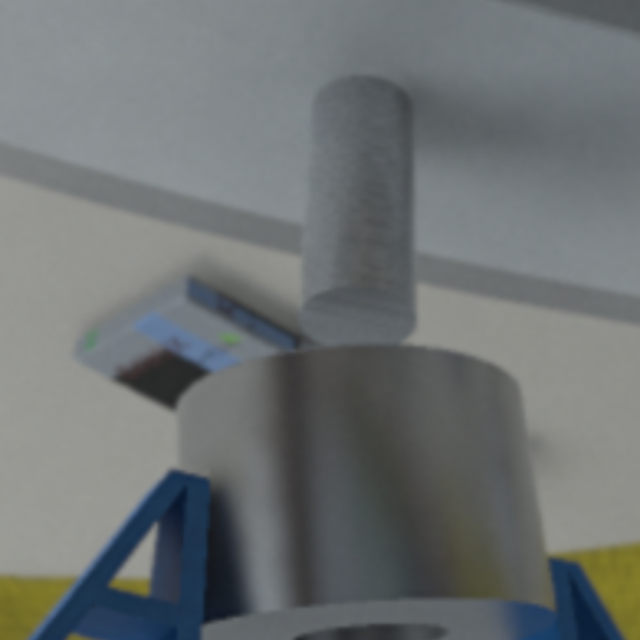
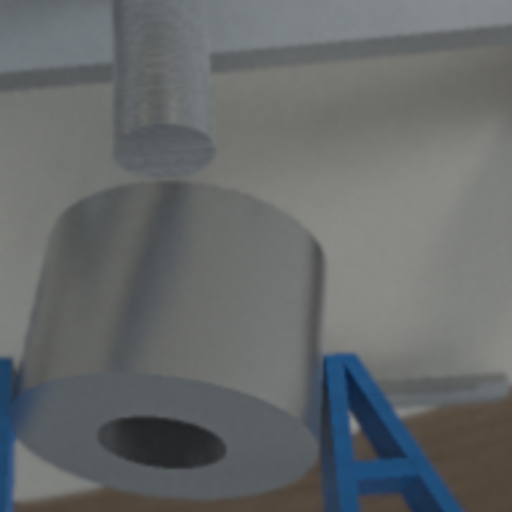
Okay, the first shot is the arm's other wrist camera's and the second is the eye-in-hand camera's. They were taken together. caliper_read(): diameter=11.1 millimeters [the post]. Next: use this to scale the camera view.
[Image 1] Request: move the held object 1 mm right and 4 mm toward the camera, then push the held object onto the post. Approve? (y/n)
No. That move goes the wrong way. Swing the held object's tail end 5.0° left and 9.9° toward the camera, pivoting on its leading end. Move the held object 1 mm right and 4 mm away from the camera. Then guide it straight on.
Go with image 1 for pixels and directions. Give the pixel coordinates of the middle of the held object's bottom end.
[349, 409]
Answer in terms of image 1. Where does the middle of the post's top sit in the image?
[357, 320]
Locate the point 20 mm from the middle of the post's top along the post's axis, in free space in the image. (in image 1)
[355, 508]
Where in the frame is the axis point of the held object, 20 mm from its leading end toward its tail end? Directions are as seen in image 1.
[370, 632]
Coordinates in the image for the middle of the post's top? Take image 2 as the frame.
[164, 152]
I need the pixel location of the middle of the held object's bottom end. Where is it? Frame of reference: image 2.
[186, 264]
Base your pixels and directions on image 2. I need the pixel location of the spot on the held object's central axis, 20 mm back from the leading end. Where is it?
[162, 439]
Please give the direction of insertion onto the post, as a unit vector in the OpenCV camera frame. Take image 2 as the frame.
[0.00, -0.78, 0.62]
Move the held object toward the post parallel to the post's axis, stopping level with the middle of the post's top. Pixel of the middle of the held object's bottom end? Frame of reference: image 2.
[182, 166]
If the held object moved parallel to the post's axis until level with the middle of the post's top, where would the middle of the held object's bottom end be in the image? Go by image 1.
[351, 298]
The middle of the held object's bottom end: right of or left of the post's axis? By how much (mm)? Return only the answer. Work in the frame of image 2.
Right, 2 mm
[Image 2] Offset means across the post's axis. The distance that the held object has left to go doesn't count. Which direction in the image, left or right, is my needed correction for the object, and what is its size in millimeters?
Left, 2 mm
